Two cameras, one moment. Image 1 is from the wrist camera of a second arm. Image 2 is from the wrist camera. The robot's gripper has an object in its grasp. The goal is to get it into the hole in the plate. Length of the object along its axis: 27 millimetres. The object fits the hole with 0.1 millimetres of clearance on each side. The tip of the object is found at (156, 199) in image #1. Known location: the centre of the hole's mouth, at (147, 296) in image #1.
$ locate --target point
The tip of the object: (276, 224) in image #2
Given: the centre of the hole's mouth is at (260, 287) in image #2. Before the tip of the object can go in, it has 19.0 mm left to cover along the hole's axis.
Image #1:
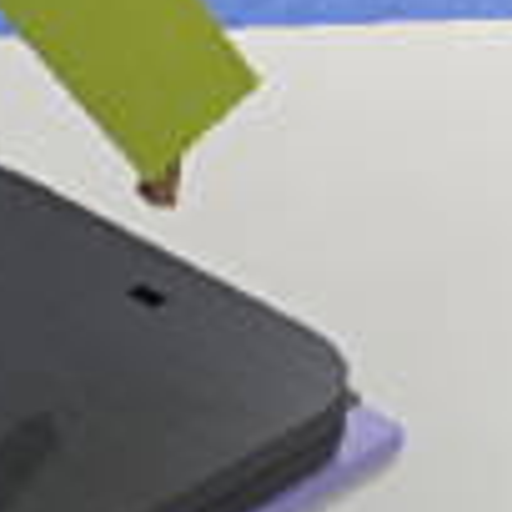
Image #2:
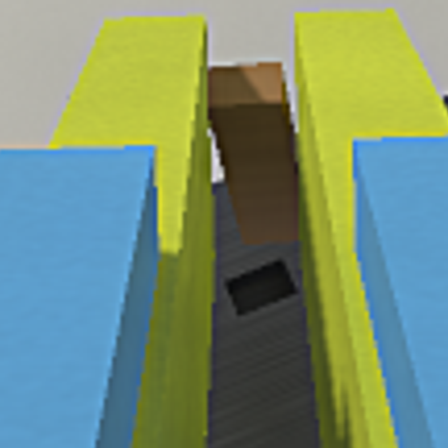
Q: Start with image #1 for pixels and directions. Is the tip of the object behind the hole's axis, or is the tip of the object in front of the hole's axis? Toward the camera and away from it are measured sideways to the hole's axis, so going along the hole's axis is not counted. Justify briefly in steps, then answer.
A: Image #1: leading end at (156, 199), hole at (147, 296)
Image #2: leading end at (276, 224), hole at (260, 287)
Let g be the gap along the axis, d the offset away from image #1's camera, and s the offset to the right in image #1
s ≈ 1.7 mm
In image #1 it looks 15.7 mm out along the axis: 0.86 g + 0.51 d = 15.7
In image #2 it looks 1.8 mm across the axis (right is positive): -0.92 d + 0.38 s = 1.8
Solving: g = 19.0 mm, d = -1.3 mm
Answer: in front
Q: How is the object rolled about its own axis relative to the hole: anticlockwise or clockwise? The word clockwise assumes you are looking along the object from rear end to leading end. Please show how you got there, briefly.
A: Across its leading end, its midline runs from (144, 200) to (167, 199)
Matched to the hole, that would run from (146, 201) to (165, 198)
So it's rolled about 21° clockwise
Answer: clockwise
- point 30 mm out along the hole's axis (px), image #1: (145, 134)
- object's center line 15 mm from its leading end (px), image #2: (259, 150)
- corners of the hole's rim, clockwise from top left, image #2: (223, 281), (282, 257), (298, 293), (238, 317)
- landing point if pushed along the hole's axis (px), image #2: (276, 277)
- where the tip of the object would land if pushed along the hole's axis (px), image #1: (157, 300)
